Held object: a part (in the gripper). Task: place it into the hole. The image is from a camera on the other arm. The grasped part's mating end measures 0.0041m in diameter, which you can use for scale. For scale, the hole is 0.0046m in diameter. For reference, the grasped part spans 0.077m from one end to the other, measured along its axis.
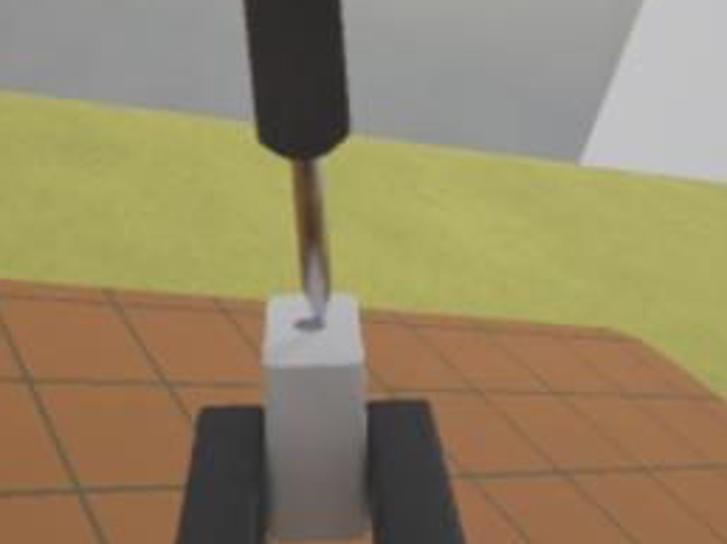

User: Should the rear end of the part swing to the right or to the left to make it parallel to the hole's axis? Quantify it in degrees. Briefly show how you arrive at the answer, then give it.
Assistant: Tip at (320,326)
30 mm back along its center line: (302,116)
If it were straight, that would be at (313,99)
The difference has a component of 11.5 px to the left
At about 7.78 px/mm, that's 11.5 / 7.78 = 1.5 mm
Its rear end leans asin(1.5 / 30) = 3° that way, so its tip points to the right
Answer: Right, 3°
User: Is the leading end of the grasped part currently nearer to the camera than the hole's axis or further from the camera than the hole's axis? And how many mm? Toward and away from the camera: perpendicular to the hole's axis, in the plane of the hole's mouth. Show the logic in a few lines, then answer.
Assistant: Tip at (320,326), hole at (310,324)
Gap along the axis ≈ 0.2 mm
Pushed straight in, it lands at (320,328)
Its miss has a component of 3.9 px nearer to the camera
Scale that way ≈ 3.03 px/mm
Offset = 3.9 / 3.03 = 1.3 mm
Answer: Nearer, 1.3 mm
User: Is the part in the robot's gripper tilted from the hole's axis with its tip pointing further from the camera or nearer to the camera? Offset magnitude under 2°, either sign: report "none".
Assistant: Further
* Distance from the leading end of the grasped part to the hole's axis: 1.9 mm
